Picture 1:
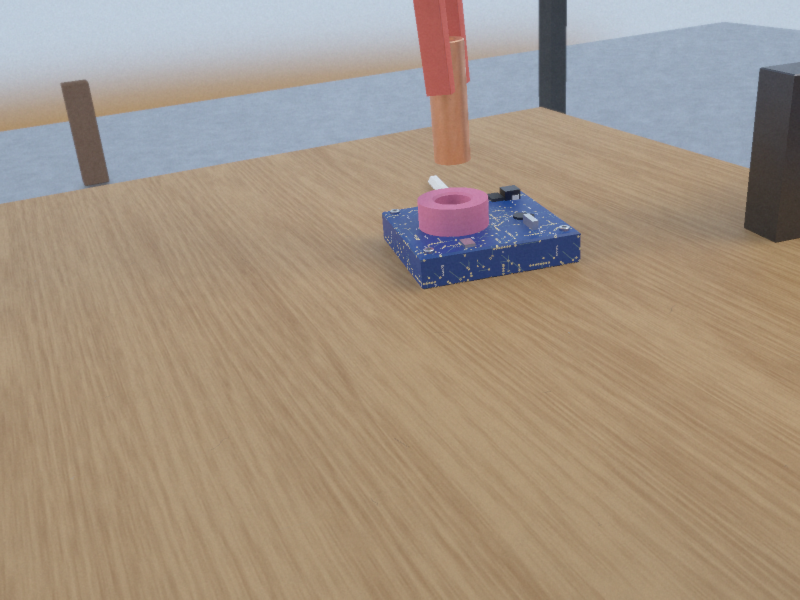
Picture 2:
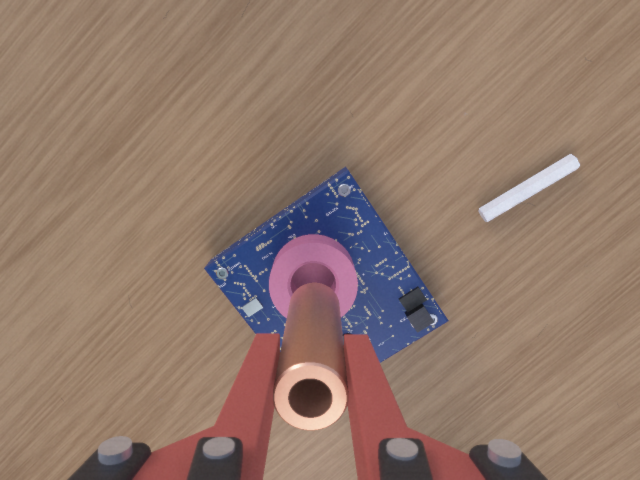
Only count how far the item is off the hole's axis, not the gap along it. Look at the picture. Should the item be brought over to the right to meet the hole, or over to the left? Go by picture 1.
left
